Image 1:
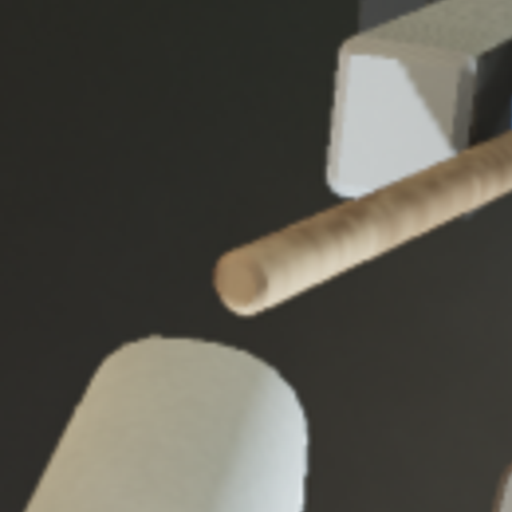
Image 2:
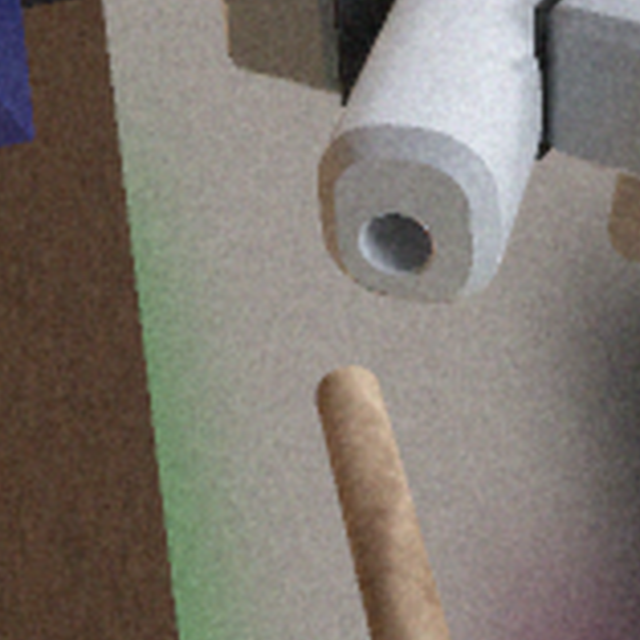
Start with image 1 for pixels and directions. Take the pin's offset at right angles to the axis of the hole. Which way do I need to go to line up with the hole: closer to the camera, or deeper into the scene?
Deeper into the scene.

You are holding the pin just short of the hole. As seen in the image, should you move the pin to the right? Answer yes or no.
Yes

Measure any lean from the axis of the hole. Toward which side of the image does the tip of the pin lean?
Left

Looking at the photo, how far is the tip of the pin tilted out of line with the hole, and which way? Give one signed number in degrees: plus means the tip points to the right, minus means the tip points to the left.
-25°
